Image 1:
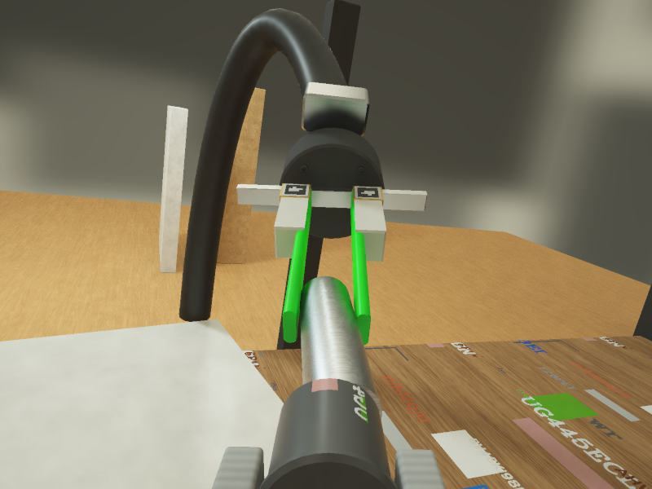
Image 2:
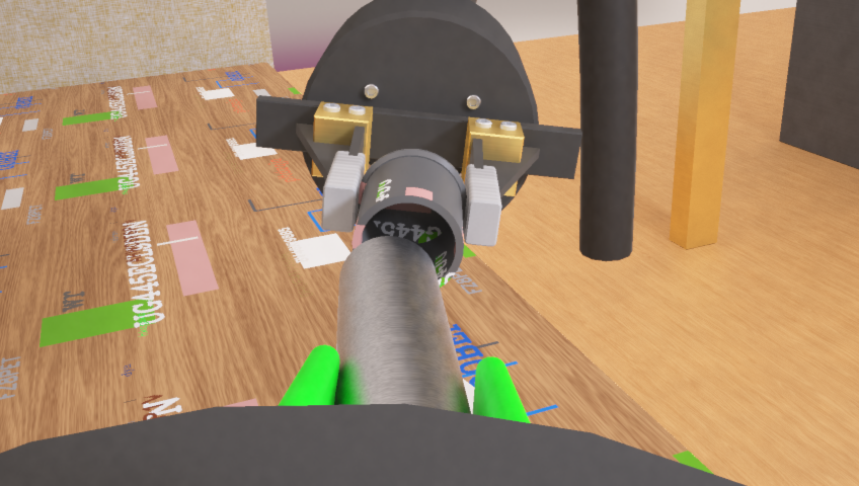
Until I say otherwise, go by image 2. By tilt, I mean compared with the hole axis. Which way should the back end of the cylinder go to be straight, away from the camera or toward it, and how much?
Away from the camera, 6 degrees.
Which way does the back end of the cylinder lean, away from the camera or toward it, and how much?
Toward the camera, 6 degrees.
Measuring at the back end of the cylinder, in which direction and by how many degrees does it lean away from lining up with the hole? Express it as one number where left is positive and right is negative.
-5°
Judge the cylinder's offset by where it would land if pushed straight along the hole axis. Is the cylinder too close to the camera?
No.
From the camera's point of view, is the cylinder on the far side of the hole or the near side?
The far side
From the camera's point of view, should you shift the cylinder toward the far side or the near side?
The near side
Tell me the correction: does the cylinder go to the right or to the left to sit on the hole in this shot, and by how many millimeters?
To the right, 3.7 millimeters
